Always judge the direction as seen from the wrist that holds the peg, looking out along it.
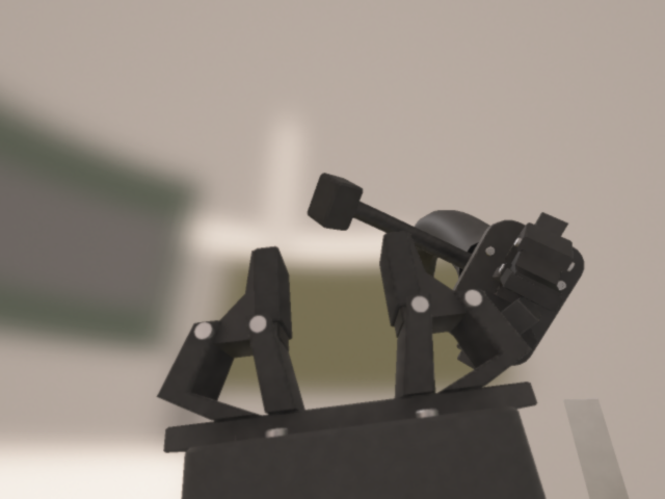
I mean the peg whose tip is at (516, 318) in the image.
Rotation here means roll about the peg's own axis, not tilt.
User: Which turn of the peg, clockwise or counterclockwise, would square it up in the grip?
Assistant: Clockwise
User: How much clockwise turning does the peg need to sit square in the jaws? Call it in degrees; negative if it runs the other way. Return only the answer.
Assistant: 20
